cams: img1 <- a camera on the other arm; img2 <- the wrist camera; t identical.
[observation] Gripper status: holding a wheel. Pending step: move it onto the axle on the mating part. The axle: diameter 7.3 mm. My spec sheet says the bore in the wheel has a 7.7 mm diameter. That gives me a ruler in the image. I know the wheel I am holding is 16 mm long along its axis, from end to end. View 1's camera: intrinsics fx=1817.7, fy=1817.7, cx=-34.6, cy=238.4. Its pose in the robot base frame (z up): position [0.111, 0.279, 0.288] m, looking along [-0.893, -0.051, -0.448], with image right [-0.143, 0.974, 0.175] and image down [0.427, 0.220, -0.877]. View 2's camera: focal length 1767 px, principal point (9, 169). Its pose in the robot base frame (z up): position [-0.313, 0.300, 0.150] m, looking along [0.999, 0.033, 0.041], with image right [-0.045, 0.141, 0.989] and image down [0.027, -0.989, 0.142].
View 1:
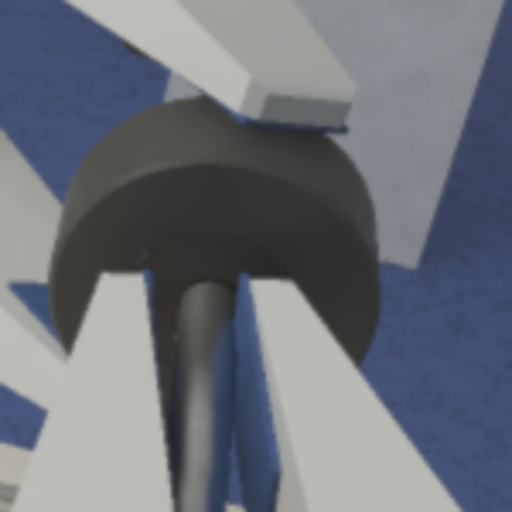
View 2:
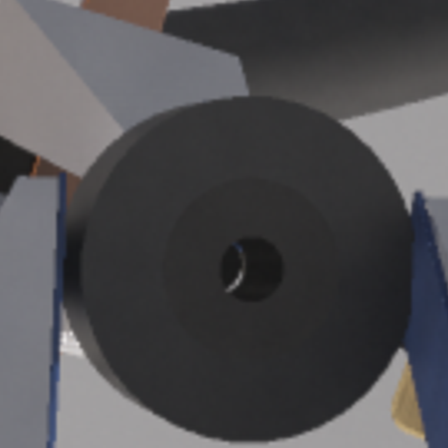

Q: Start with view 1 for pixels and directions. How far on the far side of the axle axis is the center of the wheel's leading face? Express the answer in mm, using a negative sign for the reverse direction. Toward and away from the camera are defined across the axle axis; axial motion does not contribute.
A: 0.1

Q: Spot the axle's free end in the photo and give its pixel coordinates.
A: (210, 307)

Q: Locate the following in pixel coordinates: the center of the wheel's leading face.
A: (210, 304)

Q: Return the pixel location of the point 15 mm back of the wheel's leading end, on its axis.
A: (216, 241)

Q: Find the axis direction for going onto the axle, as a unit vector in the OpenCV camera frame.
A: [-0.16, 0.52, -0.84]

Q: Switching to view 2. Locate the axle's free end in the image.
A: (214, 264)

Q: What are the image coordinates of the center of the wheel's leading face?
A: (215, 263)

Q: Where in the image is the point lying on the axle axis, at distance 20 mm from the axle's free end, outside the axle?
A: (259, 271)

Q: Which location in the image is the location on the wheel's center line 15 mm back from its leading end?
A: (248, 268)

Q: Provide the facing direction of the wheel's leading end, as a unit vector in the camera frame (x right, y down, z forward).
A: [-0.15, 0.01, 0.99]

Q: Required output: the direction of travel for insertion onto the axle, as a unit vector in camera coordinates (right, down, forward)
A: [-0.15, 0.01, 0.99]

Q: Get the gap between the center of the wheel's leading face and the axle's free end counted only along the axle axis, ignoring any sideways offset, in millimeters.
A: 0.9 mm

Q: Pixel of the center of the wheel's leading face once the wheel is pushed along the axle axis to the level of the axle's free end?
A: (213, 263)

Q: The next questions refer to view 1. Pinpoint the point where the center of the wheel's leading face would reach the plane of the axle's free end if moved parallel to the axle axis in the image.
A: (210, 308)

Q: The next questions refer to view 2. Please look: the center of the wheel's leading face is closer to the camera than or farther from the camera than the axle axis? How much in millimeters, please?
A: Closer, 0.1 mm

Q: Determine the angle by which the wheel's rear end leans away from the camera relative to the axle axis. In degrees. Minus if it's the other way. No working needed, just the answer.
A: 0
